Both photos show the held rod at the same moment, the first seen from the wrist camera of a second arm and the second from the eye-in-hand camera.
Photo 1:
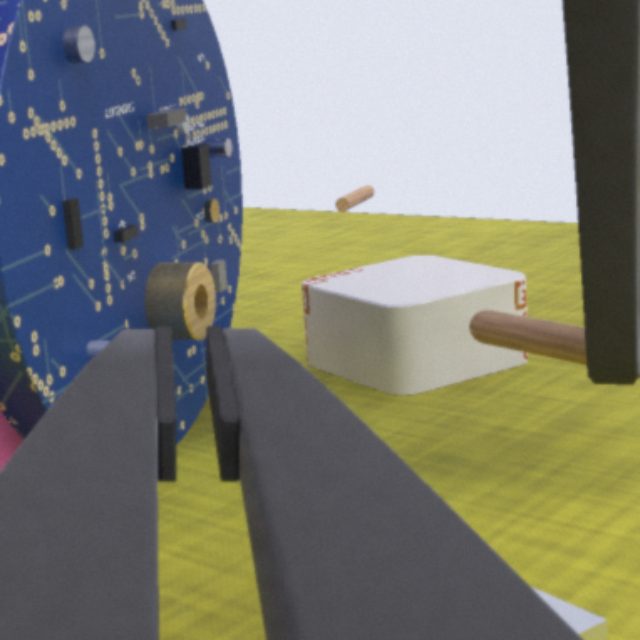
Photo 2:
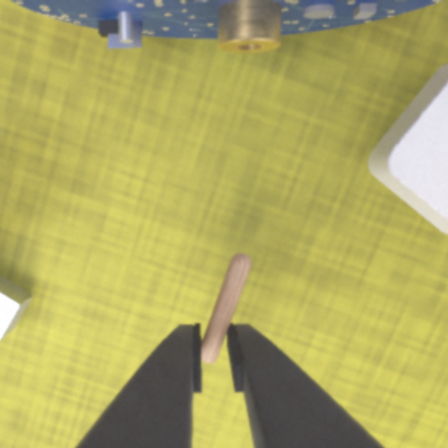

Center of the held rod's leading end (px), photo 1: (471, 323)
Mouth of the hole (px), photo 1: (201, 301)
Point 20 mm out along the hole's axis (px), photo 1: (293, 302)
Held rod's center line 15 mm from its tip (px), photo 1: (547, 338)
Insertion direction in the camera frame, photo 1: [-0.89, -0.01, 0.45]
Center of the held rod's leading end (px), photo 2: (244, 253)
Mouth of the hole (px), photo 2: (249, 47)
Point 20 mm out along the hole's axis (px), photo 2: (248, 127)
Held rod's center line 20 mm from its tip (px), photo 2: (222, 314)
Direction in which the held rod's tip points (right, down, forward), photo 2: [0.30, -0.89, -0.33]
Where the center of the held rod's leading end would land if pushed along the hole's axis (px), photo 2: (246, 50)
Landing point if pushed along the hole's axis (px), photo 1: (202, 319)
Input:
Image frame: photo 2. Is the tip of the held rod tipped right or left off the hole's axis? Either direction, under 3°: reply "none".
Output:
Right
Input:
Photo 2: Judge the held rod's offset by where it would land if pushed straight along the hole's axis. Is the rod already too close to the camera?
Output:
No
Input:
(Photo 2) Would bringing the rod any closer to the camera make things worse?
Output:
No
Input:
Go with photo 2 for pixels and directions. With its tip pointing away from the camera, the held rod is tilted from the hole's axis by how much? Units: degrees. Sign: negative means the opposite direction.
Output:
-4
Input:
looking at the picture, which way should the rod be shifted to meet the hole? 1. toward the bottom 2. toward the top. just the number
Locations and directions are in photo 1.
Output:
2
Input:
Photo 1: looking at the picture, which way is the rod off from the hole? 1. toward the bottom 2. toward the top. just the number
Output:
1
